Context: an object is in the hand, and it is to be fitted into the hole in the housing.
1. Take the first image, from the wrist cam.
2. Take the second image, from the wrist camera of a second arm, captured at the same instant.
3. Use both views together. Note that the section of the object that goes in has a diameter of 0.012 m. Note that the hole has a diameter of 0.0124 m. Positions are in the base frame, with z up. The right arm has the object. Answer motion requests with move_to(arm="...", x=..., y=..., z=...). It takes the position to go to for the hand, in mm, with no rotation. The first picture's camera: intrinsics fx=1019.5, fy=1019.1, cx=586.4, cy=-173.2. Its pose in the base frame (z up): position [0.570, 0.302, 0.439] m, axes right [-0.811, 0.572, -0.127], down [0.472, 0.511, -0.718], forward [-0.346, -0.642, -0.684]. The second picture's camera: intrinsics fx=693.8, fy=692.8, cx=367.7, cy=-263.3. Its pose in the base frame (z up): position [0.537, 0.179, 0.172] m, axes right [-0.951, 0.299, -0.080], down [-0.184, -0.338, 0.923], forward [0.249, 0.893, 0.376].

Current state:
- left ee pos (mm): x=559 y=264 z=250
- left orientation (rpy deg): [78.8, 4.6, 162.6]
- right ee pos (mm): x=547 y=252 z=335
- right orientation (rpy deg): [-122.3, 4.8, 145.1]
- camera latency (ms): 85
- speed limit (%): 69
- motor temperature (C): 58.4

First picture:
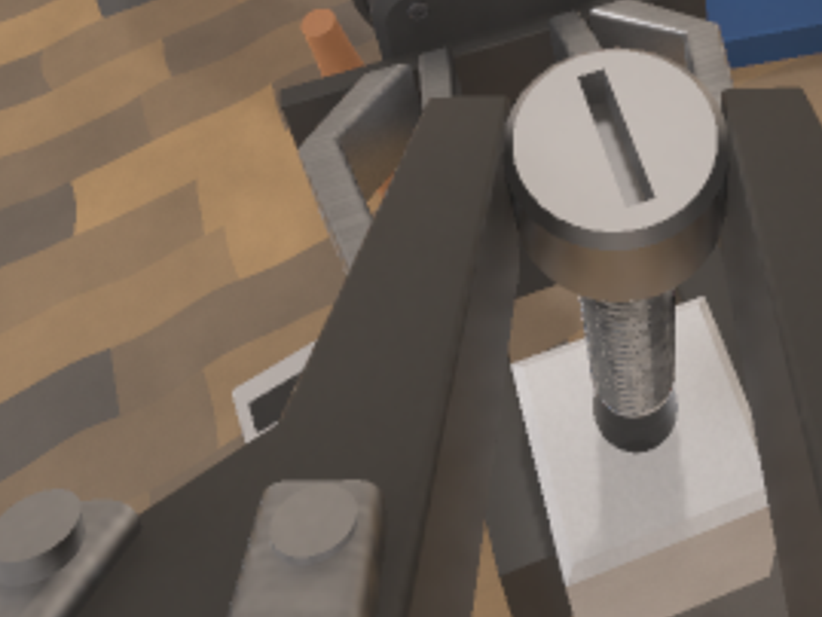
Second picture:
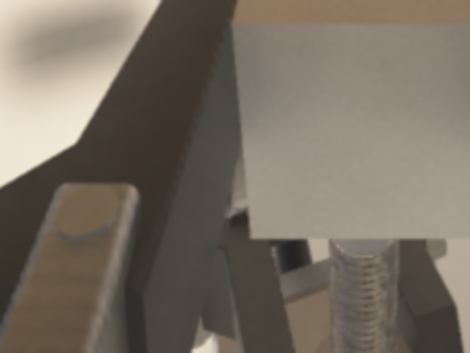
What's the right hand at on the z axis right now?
335 mm
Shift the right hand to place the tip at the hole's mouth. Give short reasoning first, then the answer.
Now at x=547 y=252 z=335
Move by x=1 y=0 z=-12
x: 547 + 1 = 548
y: 252 + 0 = 252
z: 335 - 12 = 323
Final answer: move_to(arm="right", x=548, y=252, z=323)
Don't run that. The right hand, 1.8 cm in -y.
move_to(arm="right", x=547, y=234, z=335)
